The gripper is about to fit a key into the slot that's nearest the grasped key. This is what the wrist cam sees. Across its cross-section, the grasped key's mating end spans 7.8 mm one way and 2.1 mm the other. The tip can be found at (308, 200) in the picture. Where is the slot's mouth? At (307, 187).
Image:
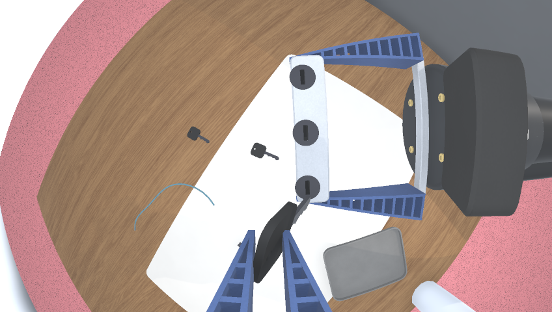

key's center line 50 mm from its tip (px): (269, 248)
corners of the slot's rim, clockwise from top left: (305, 180), (309, 180), (309, 194), (305, 194)
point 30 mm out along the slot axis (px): (309, 208)
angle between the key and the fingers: 27 degrees
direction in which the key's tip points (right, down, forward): [0.40, -0.17, 0.90]
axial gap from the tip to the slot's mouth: 0.6 mm
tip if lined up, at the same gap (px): (307, 187)
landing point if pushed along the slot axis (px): (308, 199)

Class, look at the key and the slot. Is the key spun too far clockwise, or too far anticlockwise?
clockwise

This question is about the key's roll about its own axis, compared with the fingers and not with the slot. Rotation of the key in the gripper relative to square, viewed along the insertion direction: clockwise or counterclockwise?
Clockwise

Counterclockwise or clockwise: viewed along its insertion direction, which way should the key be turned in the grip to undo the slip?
It should be turned counterclockwise in the grip.

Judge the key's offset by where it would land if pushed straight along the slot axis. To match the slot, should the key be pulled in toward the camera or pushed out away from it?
Pulled in

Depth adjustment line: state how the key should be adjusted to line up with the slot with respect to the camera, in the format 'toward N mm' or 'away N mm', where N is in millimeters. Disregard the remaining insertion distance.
toward 7.0 mm
